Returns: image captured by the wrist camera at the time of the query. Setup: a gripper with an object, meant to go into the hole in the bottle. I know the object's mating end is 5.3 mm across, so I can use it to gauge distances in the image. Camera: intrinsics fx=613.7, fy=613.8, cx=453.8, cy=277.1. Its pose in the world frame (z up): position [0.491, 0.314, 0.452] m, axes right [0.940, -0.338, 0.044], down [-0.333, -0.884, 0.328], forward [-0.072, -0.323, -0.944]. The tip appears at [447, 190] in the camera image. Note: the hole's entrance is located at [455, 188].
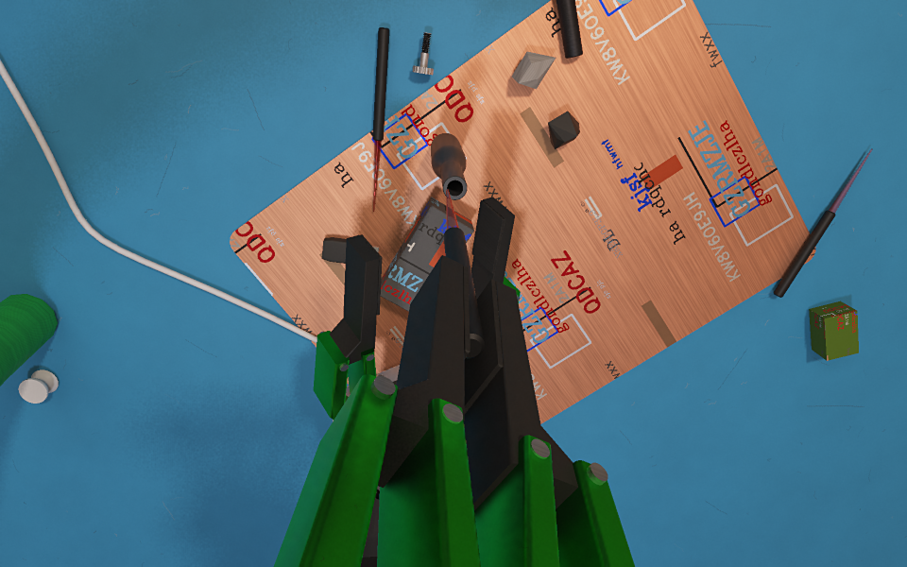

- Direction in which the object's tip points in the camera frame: [-0.06, -0.45, 0.89]
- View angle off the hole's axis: 11°

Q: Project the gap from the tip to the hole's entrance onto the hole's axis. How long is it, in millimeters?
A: Unclear when looking along the axis: roughly 11 to 42 mm. A look from the side would help.
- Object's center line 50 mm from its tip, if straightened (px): [451, 216]
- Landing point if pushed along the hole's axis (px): [445, 178]

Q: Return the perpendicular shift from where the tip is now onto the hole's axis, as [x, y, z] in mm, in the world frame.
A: [2.9, -6.2, 0.0]

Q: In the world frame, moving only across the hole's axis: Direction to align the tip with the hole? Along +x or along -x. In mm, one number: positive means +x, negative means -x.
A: 2.9

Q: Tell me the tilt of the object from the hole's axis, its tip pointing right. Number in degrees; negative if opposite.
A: -1

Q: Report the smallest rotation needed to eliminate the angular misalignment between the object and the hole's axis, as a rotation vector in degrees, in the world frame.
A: [-7, 2, 0]

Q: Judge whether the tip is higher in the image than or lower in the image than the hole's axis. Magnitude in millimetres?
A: Higher, 4.9 mm

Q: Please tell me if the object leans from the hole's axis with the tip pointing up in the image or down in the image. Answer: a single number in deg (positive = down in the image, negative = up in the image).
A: -8

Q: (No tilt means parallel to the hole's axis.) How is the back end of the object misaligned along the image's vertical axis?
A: Tilted down
